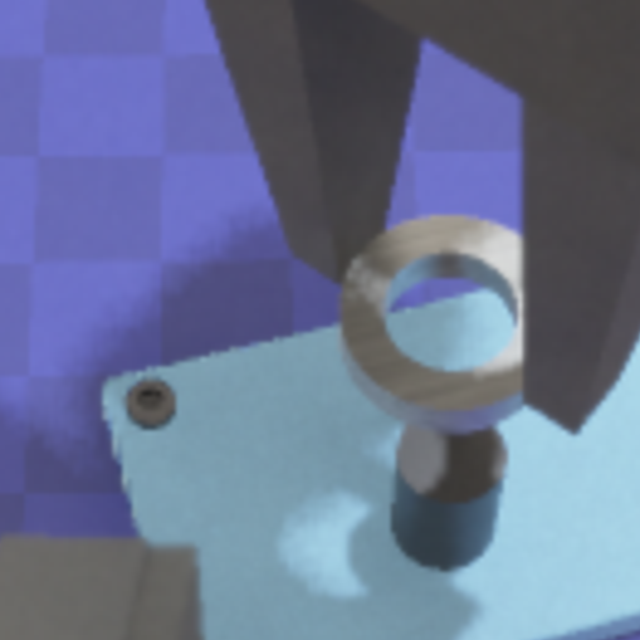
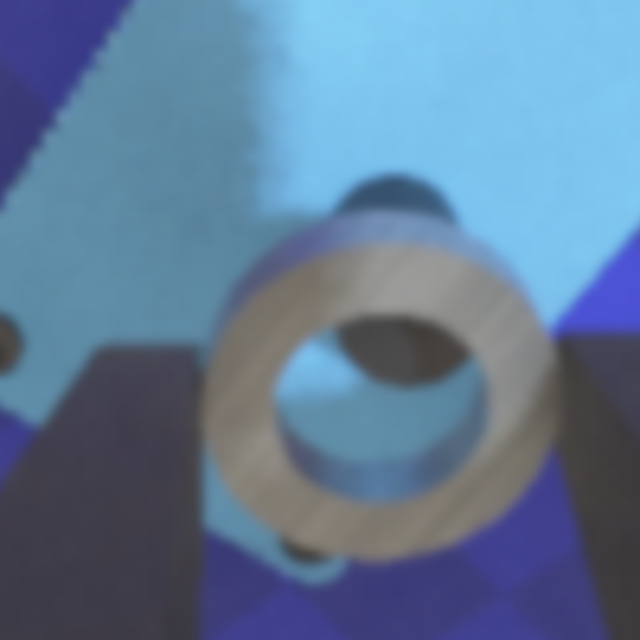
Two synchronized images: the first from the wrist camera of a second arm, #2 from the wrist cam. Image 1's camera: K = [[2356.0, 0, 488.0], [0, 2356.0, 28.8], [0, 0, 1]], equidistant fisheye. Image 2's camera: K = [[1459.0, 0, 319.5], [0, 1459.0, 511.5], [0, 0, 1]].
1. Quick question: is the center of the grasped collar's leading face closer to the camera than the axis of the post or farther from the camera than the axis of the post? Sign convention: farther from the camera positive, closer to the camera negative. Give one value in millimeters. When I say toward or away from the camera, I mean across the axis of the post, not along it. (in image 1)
5.3
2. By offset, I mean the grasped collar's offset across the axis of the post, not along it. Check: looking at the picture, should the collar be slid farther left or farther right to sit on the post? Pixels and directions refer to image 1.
Farther right
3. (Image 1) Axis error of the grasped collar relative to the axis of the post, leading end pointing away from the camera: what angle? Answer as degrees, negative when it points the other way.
2
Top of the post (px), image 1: (452, 454)
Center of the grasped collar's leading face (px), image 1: (449, 335)
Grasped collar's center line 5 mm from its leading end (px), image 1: (451, 312)
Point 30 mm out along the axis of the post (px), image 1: (469, 319)
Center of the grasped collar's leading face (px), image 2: (375, 372)
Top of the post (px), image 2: (411, 318)
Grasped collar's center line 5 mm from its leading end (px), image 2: (382, 407)
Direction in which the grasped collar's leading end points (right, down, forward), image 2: [-0.05, -0.55, 0.83]
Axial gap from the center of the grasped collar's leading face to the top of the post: 17.4 mm
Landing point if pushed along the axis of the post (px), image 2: (358, 278)
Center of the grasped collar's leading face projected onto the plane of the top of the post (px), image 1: (440, 411)
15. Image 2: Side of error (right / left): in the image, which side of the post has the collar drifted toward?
Left
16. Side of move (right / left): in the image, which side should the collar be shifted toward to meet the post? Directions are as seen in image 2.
Right
